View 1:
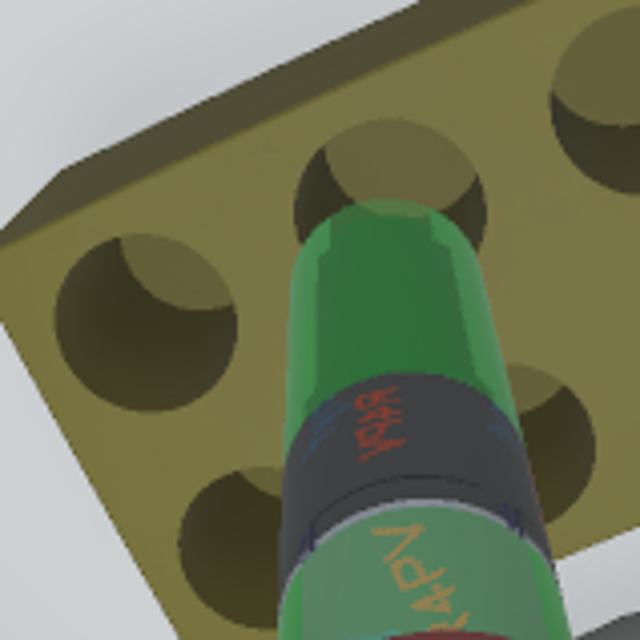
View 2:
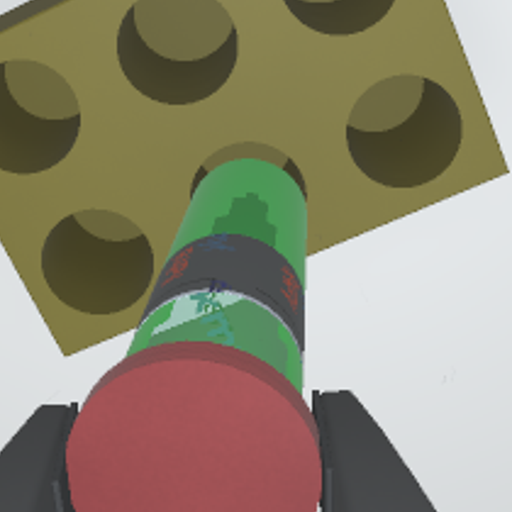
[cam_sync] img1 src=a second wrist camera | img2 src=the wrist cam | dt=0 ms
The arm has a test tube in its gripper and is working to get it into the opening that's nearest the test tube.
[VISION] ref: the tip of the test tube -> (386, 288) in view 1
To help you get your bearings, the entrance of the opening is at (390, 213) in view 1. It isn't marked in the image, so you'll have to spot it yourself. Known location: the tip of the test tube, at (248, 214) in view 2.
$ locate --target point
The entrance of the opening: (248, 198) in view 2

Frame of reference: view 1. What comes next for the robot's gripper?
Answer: Swing the test tube's rear end 5° left and 4° up in the image, pivoting on its leading end. Move the test tube 4.5 mm up in the image. Then push it straight in.
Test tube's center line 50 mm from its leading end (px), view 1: (401, 436)
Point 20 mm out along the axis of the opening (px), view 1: (383, 247)
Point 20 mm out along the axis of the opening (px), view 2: (250, 224)
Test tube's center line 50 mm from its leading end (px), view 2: (233, 283)
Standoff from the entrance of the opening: 26.1 mm
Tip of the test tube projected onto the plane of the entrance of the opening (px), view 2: (246, 181)
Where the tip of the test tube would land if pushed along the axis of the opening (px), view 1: (394, 241)
